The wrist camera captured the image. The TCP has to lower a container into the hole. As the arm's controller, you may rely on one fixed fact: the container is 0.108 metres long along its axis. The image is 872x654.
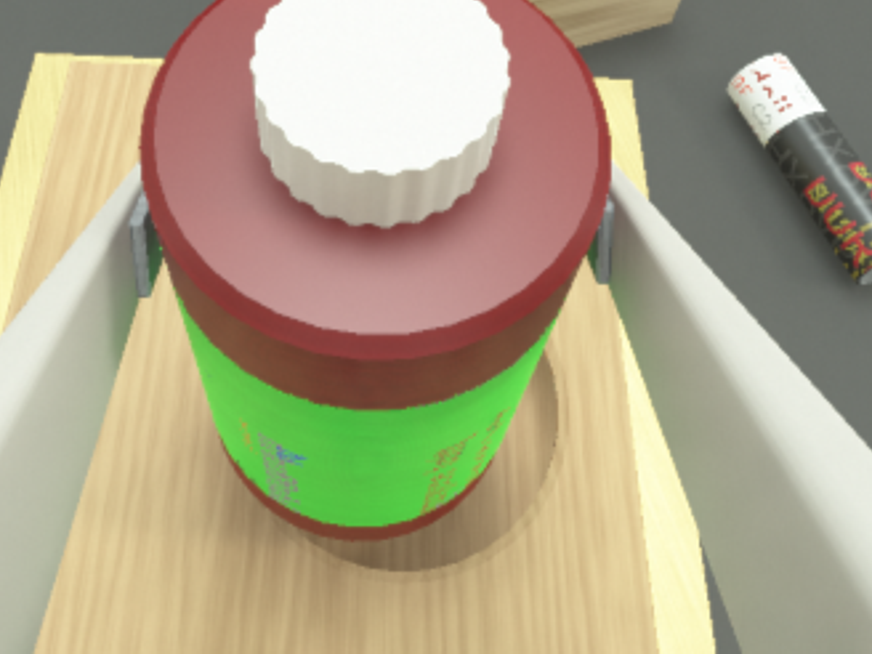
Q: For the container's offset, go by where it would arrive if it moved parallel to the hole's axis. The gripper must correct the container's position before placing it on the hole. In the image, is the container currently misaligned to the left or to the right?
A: To the left
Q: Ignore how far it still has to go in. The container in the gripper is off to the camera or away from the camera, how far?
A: To the camera, 2 mm.
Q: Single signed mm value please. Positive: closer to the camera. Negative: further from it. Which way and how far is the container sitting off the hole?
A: 2
